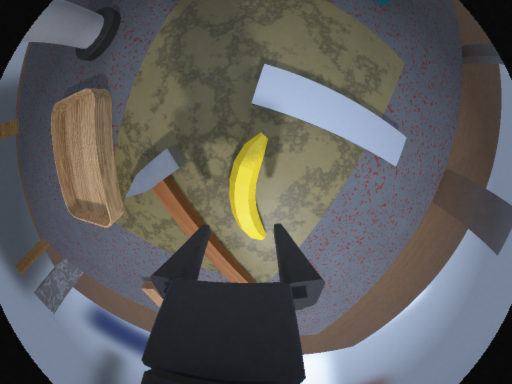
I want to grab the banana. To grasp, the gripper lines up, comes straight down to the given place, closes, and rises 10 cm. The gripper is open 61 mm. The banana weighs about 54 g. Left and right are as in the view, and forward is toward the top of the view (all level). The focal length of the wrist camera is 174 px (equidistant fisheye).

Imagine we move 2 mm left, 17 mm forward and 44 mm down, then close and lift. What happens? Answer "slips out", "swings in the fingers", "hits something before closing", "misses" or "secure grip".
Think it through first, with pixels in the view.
Open fingertips: (215, 195) and (269, 194)
Their height above the table: 10 mm
Way in: clear.
The fingers overlap it by 15 mm from their tips.
Width at the pads: 29 mm
Once gripped, the pads press on it head-on.
Weight: about 54 g
Center of mass: (247, 195), 5 mm horizontally from the middle of where it's gripped
The pads can hold that.
Answer: secure grip

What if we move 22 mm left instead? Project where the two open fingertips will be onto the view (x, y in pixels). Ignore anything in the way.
(189, 228) and (250, 229)

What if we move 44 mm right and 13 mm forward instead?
(255, 218) and (319, 216)
